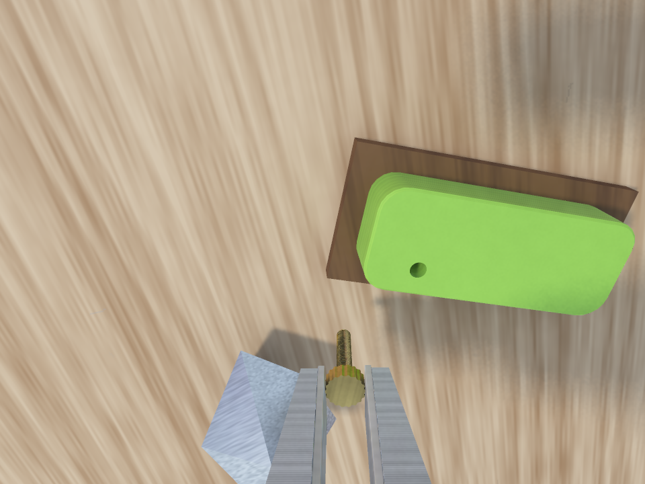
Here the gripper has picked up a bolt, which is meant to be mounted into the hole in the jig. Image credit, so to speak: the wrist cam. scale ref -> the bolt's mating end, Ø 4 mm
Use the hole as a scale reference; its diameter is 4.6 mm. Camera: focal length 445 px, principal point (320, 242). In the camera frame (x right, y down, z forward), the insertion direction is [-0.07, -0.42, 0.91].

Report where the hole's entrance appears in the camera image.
(418, 270)
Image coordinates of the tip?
(343, 334)
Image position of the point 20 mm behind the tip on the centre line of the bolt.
(345, 384)
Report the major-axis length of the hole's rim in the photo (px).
17 px
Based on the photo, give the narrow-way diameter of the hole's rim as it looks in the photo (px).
15 px
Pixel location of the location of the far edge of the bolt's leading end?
(345, 340)
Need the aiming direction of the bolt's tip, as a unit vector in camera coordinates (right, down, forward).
[0.03, -0.40, 0.91]
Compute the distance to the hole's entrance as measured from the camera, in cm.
12.1 cm
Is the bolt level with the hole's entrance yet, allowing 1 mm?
yes
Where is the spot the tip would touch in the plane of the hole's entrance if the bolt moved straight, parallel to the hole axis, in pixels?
(343, 334)
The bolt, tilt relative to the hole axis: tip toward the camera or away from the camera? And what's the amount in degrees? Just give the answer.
away, 3 degrees
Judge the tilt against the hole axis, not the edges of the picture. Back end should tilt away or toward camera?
away
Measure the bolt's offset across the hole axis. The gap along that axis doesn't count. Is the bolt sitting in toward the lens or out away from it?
out
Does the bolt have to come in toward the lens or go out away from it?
in
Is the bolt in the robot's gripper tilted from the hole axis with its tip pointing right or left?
right
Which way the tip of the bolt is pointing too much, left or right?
It points too much to the right.
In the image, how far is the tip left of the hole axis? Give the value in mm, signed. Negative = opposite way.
24.9
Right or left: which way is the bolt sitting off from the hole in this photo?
left
